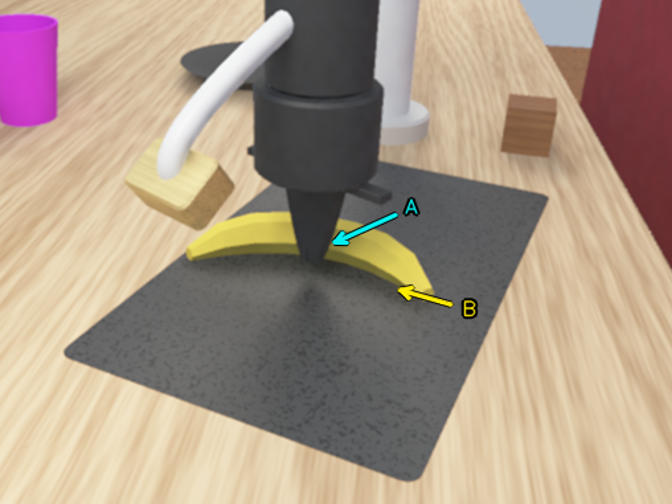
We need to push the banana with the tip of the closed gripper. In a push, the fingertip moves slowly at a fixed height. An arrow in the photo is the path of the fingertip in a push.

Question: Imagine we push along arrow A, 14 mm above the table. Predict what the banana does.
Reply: It slides, and turns clockwise by about 10° (seen from above).
